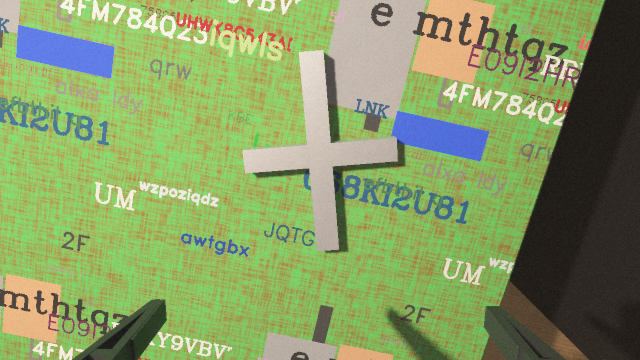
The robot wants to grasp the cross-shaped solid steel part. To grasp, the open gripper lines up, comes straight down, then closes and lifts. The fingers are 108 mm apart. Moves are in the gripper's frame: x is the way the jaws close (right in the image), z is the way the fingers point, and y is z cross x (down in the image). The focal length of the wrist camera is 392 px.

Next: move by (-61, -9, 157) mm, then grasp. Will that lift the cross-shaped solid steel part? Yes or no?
No
